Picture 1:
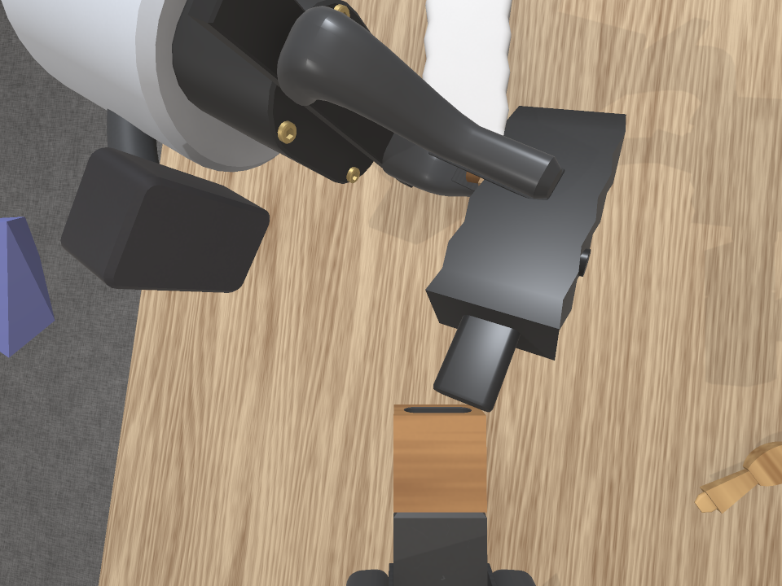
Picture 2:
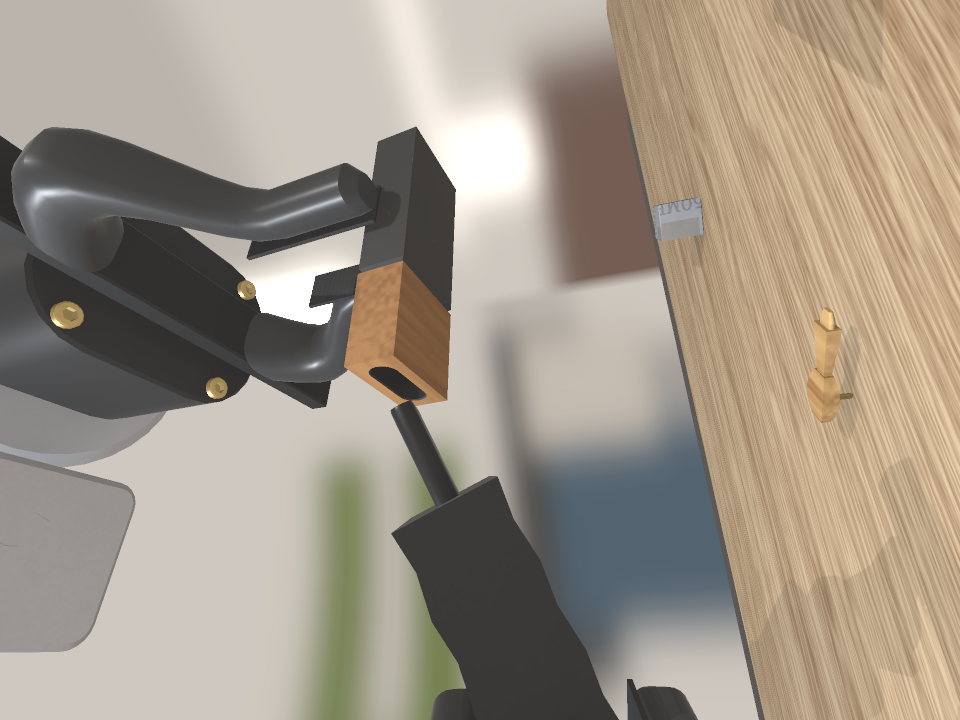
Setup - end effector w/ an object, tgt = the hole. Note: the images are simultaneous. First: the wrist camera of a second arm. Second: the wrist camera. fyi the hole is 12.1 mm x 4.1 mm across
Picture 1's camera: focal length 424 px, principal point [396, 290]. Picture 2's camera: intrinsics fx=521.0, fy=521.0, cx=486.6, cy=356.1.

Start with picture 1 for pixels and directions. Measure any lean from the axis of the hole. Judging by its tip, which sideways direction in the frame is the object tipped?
Left
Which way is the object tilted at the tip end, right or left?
Left
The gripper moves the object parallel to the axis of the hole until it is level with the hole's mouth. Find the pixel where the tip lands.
[461, 411]
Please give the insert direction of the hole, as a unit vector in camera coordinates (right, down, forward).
[0.00, 1.00, -0.04]
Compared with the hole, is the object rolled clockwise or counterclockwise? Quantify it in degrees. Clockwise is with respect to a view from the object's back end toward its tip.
clockwise, 21 deg
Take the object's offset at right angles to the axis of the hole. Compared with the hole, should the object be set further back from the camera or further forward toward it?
Further back
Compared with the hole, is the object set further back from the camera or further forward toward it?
Further forward
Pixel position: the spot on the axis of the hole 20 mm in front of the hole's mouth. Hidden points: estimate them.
[437, 301]
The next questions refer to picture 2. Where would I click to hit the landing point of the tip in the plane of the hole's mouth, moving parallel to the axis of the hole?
[405, 396]
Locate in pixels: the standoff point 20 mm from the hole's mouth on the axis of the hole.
[386, 519]
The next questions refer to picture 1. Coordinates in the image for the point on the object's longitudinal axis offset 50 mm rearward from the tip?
[544, 192]
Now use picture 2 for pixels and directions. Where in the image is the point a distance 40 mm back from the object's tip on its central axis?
[524, 655]
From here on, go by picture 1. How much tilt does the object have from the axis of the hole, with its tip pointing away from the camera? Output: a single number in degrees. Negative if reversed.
-24
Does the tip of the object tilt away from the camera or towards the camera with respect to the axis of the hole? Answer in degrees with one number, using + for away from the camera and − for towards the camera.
-24
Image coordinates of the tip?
[461, 399]
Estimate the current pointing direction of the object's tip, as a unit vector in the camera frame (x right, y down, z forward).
[-0.42, 0.83, -0.35]
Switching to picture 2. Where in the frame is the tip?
[404, 409]
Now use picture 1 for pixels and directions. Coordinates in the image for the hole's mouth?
[437, 409]
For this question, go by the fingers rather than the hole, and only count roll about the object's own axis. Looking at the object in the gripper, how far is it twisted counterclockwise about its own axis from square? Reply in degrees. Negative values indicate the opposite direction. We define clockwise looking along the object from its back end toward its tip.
-4
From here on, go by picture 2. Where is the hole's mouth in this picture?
[398, 384]
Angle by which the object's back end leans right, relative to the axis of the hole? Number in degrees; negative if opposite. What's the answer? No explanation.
30
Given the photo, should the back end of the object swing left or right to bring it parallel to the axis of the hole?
left
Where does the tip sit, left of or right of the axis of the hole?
right
